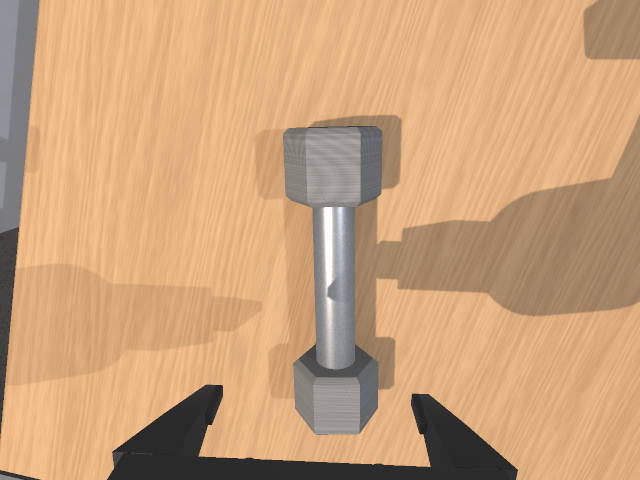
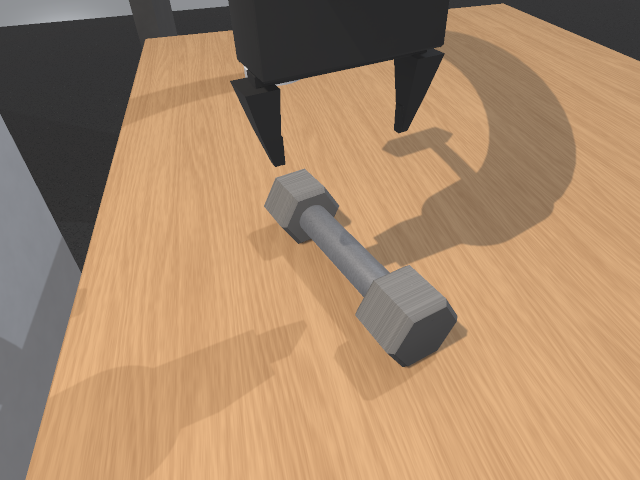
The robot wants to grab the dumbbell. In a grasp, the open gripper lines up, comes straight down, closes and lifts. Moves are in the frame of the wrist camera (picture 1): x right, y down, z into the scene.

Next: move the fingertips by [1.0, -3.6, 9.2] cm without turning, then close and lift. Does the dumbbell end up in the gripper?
Yes

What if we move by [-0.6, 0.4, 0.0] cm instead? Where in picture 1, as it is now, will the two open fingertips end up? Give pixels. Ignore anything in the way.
[208, 400] and [395, 408]

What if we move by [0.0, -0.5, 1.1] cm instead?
[229, 367] and [405, 375]

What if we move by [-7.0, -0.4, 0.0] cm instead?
[42, 380] and [229, 388]

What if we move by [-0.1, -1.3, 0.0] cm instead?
[221, 356] and [409, 364]
